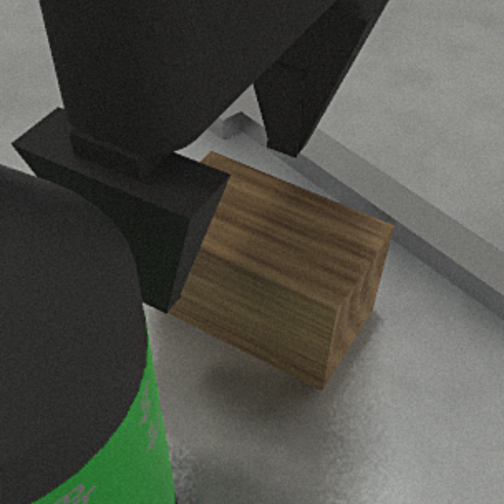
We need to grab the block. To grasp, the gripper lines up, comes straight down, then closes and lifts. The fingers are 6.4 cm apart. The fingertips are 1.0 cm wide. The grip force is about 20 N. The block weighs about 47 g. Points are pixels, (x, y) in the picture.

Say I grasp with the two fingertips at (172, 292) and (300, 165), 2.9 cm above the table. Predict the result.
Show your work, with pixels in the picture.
Way in: clear.
The fingers overlap it by 0.8 cm from their tips.
Width at the pads: 3.4 cm
Once gripped, the pads press on it head-on.
Weight: about 47 g
Center of mass: (265, 268), 1.0 cm horizontally from the middle of where it's gripped
The pads can hold that.
Answer: It's held firmly, and lifts cleanly.
